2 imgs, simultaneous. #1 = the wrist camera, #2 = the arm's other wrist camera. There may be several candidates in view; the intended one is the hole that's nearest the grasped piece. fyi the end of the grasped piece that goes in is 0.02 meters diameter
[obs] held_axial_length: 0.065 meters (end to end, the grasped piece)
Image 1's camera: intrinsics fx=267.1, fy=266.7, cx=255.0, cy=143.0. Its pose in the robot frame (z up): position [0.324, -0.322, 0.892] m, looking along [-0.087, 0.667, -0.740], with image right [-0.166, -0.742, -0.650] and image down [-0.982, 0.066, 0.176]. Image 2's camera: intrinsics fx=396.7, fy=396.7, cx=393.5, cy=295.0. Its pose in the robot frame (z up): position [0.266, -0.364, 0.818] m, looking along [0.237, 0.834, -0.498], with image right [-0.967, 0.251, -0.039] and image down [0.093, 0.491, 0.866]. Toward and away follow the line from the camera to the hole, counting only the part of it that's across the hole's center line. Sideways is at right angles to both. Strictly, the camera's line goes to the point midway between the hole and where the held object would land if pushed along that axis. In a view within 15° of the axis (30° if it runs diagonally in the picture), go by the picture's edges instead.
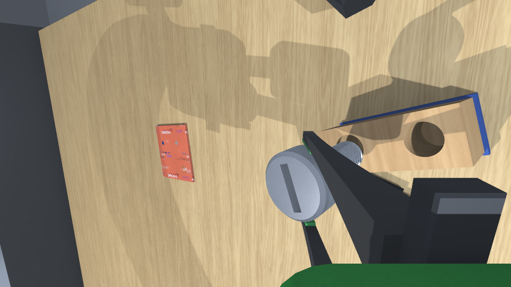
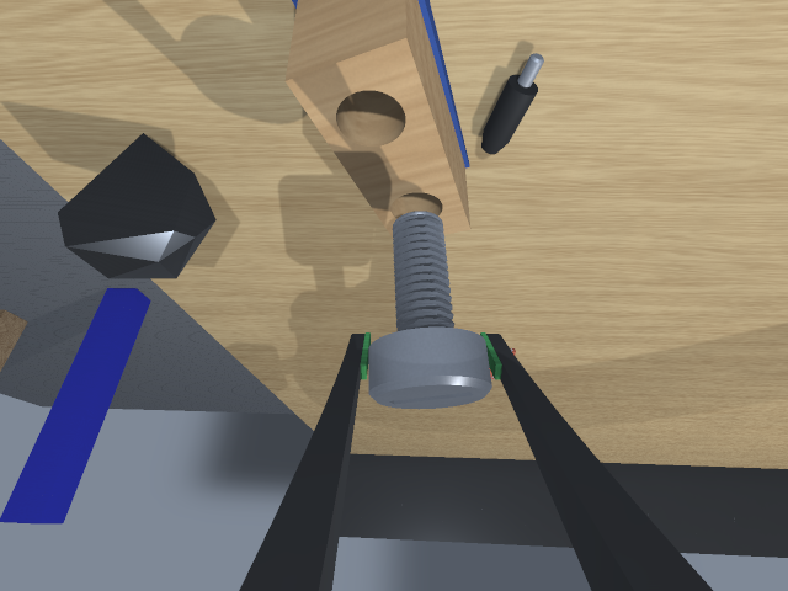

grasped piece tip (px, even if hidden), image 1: (349, 154)
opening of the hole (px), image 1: (349, 149)
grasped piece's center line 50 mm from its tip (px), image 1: (307, 178)
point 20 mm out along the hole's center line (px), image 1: (334, 155)
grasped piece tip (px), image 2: (417, 225)
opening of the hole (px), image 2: (416, 209)
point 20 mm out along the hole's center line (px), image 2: (417, 251)
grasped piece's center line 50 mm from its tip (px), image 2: (427, 351)
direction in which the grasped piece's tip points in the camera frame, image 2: [-0.03, -0.89, 0.45]
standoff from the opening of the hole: 12.5 mm
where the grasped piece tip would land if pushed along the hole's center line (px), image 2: (416, 199)
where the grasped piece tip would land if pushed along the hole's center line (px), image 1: (357, 150)
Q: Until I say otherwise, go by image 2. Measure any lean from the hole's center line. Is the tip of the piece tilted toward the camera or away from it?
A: away
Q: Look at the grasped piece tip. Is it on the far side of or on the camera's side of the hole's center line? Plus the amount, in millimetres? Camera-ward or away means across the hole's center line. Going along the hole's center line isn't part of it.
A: camera's side, 6.4 mm
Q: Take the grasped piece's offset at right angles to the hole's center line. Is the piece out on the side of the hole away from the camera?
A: No
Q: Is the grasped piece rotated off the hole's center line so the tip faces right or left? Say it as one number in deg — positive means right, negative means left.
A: -2
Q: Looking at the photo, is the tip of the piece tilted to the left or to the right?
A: To the left.
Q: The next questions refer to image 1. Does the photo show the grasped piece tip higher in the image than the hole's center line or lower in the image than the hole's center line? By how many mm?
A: lower, 3.5 mm
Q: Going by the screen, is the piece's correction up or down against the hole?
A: The correction is up on the screen.
